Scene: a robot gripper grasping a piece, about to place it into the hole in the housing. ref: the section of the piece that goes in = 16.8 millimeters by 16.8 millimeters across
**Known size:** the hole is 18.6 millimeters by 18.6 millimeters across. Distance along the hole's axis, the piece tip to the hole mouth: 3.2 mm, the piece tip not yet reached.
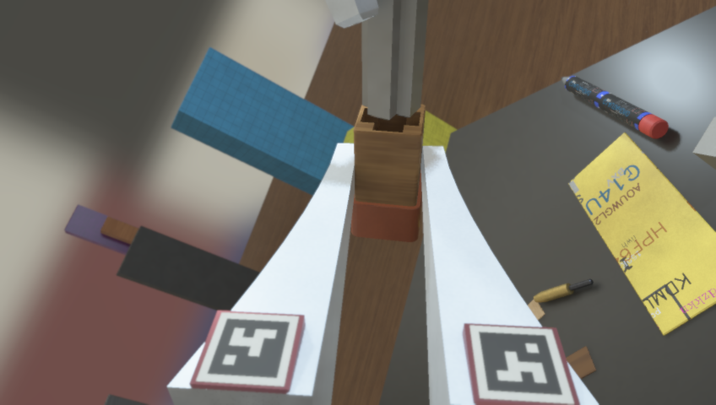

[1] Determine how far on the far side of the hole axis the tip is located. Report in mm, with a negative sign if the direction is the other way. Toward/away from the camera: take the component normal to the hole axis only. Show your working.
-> Tip at (391, 108), hole at (390, 116)
Gap along the axis ≈ 3.2 mm
Pushed straight in, it lands at (390, 117)
Its miss has a component of 0.5 px towards the camera
Scale that way ≈ 1.51 px/mm
Offset = 0.5 / 1.51 = 0.3 mm
Answer: -0.3
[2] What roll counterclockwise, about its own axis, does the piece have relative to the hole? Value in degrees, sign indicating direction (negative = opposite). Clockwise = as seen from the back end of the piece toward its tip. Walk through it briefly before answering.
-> Across its tip, its midline runs from (370, 103) to (412, 113)
Matched to the hole, that would run from (367, 106) to (415, 110)
So it's rolled about 21° clockwise
Answer: -21
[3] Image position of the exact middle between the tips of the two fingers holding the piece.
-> (401, 7)
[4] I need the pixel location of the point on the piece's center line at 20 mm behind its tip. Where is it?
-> (393, 46)
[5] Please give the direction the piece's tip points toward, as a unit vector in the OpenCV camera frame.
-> [0.01, 0.80, 0.60]
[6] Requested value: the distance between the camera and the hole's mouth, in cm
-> 16.2 cm
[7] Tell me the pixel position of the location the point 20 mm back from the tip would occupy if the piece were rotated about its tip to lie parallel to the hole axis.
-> (393, 46)
